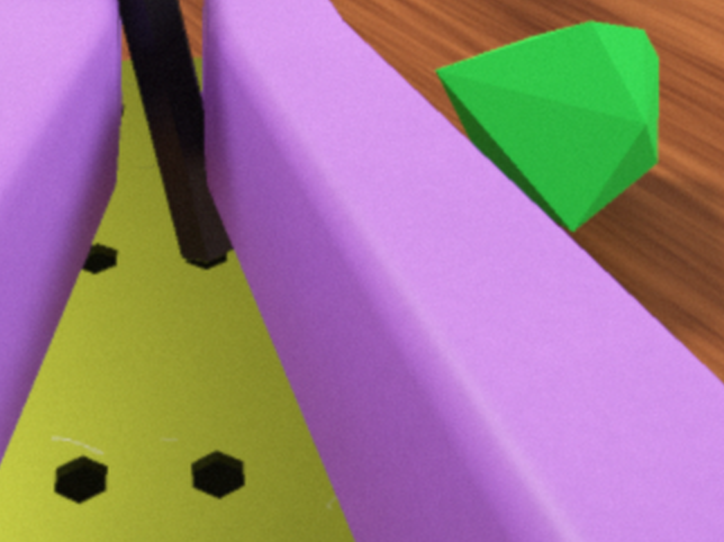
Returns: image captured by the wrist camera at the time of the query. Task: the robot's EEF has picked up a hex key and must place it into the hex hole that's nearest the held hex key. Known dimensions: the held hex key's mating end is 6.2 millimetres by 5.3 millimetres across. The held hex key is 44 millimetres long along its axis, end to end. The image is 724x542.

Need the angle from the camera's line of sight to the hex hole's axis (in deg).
41°

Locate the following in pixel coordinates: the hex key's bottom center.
(208, 247)

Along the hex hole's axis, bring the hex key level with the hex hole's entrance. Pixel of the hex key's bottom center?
(217, 479)

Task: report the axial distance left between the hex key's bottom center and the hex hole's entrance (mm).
32.6 mm

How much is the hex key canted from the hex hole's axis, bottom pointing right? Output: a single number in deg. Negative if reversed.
10

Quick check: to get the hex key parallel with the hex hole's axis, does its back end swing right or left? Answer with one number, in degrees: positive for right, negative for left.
10

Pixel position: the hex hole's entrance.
(218, 474)

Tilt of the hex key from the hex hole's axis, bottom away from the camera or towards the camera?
Towards

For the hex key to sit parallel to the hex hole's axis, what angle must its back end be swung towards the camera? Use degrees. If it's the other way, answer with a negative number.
8

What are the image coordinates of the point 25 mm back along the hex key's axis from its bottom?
(151, 14)

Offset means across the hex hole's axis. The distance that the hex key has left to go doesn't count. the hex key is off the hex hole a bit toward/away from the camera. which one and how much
toward, 0.7 mm

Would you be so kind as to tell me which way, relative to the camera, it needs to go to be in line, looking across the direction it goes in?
Away from the camera

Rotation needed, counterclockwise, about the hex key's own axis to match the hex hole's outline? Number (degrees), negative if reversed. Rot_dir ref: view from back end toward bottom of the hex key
0
